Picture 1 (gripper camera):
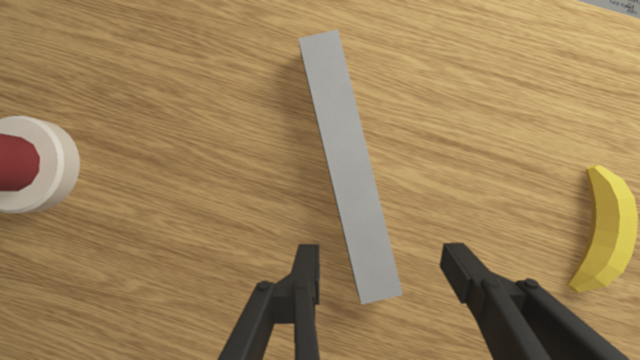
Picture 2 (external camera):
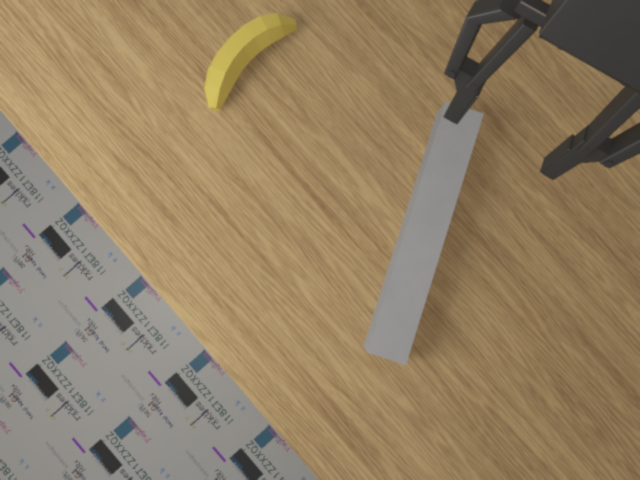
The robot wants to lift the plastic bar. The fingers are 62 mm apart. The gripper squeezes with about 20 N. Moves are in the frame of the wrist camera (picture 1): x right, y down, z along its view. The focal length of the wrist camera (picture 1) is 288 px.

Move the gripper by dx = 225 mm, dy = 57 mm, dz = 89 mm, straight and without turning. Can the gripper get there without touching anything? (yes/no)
yes
